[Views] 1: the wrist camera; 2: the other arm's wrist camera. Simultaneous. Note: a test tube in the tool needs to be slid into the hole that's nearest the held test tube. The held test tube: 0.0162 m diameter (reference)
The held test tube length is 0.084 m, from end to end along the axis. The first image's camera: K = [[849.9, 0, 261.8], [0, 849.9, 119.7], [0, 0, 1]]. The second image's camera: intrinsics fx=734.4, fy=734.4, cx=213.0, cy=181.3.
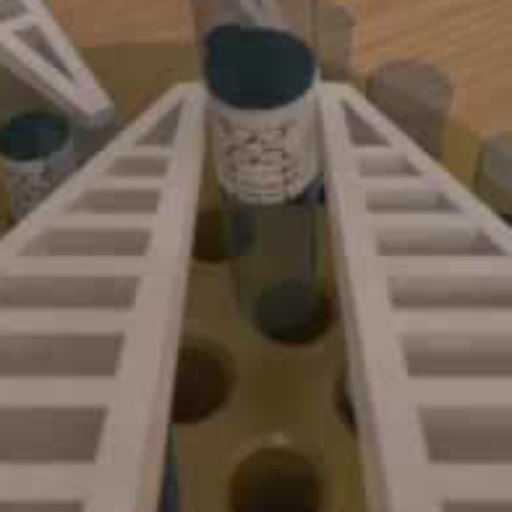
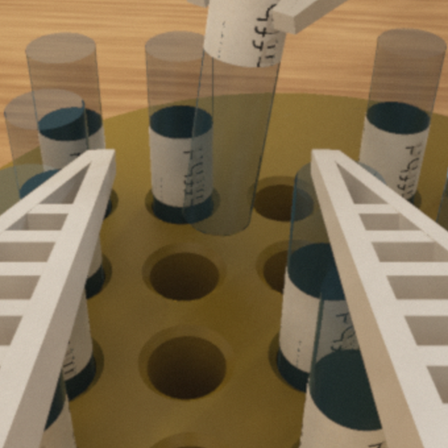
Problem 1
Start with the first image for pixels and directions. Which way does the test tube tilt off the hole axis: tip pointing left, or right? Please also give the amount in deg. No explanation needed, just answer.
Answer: Right, 2.4°
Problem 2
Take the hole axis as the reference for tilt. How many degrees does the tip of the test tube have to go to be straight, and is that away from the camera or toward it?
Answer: 8.1°, toward the camera
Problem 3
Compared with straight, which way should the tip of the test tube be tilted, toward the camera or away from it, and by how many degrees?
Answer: Toward the camera, 8.1°
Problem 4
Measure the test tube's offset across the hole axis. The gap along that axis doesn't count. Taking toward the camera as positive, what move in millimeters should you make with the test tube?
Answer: -7.5 mm
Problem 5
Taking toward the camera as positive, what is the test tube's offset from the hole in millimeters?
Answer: 7.5 mm
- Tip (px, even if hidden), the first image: [275, 294]
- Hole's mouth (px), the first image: [293, 306]
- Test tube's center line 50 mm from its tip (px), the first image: [263, 127]
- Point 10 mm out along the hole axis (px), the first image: [294, 276]
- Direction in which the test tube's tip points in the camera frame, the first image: [0.05, 0.66, 0.75]
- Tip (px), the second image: [216, 217]
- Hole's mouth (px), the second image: [184, 270]
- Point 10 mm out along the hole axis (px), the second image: [183, 239]
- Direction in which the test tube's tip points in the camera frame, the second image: [-0.13, 0.84, 0.52]
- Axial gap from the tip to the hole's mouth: 13.6 mm
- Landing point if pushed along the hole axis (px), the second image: [215, 260]
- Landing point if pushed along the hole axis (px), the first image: [275, 335]
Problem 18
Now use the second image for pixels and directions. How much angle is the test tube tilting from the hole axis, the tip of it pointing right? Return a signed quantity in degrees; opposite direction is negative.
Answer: -7.0
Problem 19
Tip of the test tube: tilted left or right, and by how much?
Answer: Left by 7.0°
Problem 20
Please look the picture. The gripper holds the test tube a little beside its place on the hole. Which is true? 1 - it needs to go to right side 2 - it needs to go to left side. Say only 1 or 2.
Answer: 2
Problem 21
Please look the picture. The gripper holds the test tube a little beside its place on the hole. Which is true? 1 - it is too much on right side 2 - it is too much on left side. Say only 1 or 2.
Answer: 1
